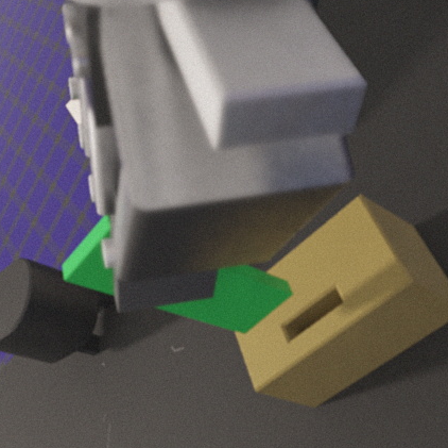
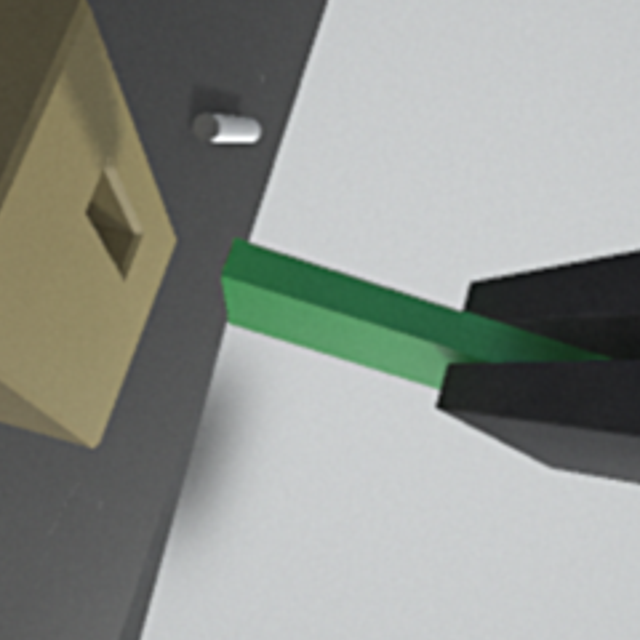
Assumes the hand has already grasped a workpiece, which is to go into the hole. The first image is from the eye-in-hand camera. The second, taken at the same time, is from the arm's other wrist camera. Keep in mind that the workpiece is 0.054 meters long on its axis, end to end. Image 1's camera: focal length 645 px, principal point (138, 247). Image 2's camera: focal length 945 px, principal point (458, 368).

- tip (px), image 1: (266, 308)
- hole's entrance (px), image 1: (311, 314)
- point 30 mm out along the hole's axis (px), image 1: (230, 281)
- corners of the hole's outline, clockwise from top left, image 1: (282, 325), (334, 286), (342, 301), (288, 340)
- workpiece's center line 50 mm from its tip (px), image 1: (100, 252)
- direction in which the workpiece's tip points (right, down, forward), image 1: [0.79, 0.28, 0.54]
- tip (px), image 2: (230, 283)
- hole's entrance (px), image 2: (117, 224)
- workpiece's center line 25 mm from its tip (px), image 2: (450, 353)
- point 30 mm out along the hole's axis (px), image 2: (398, 309)
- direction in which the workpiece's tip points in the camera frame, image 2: [-0.95, -0.30, -0.11]
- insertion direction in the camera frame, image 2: [-0.96, -0.29, -0.08]
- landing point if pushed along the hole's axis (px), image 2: (121, 250)
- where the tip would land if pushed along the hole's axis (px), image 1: (296, 319)

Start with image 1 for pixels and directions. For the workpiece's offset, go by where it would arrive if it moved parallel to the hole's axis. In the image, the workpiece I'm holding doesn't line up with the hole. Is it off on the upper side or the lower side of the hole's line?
lower

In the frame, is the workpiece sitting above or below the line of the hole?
Below

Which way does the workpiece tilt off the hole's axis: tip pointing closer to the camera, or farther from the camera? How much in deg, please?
closer, 2 deg

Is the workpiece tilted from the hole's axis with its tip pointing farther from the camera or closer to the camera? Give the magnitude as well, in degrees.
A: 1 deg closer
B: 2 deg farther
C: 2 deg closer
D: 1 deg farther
C

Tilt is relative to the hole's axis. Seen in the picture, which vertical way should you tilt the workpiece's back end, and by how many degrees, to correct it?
Up, 2°

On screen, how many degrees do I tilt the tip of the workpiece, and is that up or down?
2°, down

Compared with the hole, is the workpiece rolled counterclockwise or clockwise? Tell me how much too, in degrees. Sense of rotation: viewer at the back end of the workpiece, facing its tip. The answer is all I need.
0 deg

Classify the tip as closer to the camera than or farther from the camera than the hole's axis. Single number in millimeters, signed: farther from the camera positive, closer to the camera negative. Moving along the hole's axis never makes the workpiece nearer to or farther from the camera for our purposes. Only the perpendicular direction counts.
3.7

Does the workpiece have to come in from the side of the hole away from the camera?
Yes
